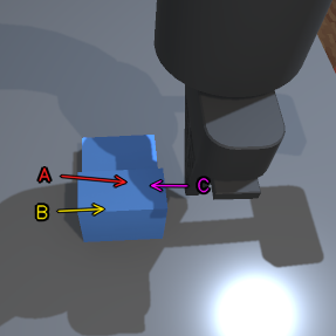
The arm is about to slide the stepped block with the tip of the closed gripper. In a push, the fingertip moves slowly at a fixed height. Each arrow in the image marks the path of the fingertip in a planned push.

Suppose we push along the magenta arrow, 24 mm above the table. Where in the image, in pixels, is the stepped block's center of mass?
[120, 191]

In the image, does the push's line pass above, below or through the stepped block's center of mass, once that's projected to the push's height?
Through it

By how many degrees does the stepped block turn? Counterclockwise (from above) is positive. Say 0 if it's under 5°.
0
